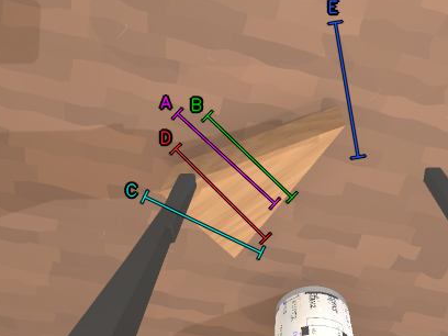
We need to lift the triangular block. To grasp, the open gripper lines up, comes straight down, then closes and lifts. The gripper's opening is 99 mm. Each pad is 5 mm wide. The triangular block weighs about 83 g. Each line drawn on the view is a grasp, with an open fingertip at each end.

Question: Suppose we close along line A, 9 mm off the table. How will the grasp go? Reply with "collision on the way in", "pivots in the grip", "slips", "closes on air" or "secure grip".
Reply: secure grip
